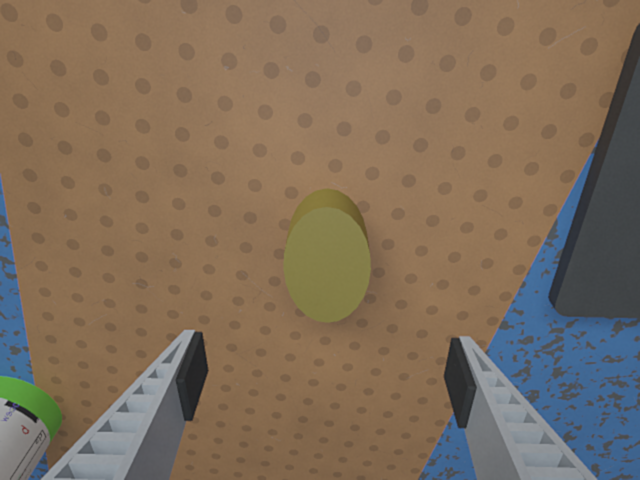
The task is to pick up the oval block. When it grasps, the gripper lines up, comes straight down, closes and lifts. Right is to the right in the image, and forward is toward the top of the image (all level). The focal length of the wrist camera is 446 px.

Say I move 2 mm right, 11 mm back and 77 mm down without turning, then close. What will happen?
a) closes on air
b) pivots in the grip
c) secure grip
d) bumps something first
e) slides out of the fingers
a

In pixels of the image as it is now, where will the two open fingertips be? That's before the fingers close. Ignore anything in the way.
[256, 244] and [409, 247]

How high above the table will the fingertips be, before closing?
23 mm
